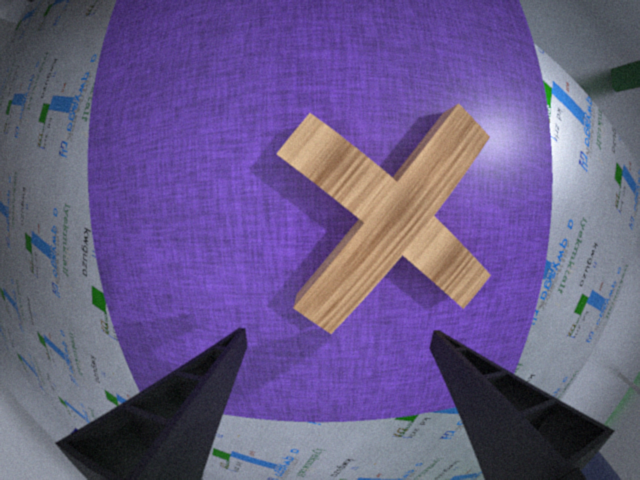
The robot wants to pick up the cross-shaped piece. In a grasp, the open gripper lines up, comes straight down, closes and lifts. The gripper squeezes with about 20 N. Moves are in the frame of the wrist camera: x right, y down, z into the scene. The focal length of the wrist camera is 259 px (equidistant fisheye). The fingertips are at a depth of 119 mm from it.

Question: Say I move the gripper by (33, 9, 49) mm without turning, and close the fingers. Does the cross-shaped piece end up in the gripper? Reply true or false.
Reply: false
